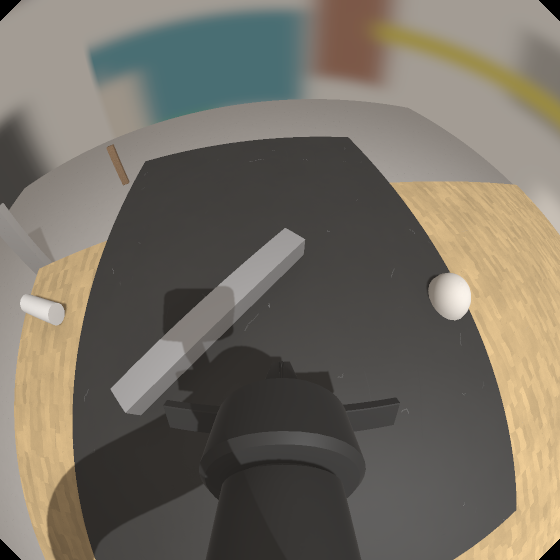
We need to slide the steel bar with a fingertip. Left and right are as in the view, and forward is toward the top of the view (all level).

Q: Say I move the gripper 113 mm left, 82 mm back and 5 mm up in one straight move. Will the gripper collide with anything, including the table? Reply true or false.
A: false

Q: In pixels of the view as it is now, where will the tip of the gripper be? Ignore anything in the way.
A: (123, 454)

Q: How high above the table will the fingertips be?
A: 22 mm

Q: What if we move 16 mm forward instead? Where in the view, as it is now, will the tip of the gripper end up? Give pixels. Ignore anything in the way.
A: (281, 341)
